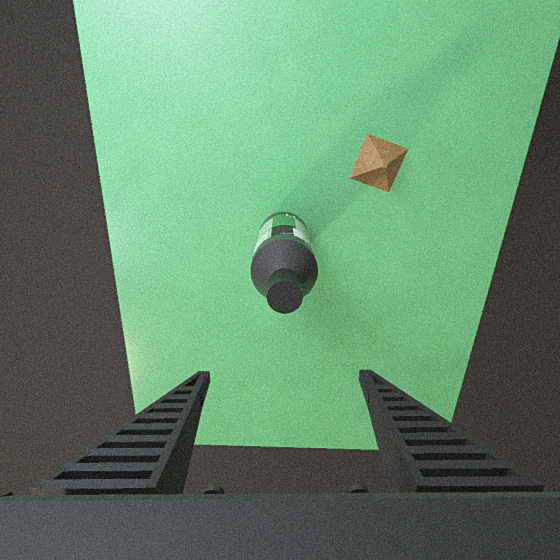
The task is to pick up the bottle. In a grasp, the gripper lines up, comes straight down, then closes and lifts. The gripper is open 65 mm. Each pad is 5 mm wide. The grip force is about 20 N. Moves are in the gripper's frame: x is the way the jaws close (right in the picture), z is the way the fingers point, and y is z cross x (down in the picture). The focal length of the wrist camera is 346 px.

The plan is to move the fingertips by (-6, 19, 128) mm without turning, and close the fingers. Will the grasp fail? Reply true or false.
false

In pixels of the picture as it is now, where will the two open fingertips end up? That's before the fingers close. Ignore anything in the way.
(235, 294) and (316, 293)

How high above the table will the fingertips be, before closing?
176 mm

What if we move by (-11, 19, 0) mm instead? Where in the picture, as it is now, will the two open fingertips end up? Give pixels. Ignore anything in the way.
(190, 410) and (332, 409)

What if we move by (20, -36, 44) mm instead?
(258, 265) and (385, 263)

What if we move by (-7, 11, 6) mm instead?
(200, 386) and (339, 385)

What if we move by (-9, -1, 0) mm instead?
(188, 374) and (337, 373)

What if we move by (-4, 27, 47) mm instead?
(223, 363) and (332, 362)

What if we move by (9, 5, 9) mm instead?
(235, 372) and (374, 371)

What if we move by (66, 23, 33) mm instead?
(345, 372) and (464, 371)

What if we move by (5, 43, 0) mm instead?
(228, 449) and (362, 448)
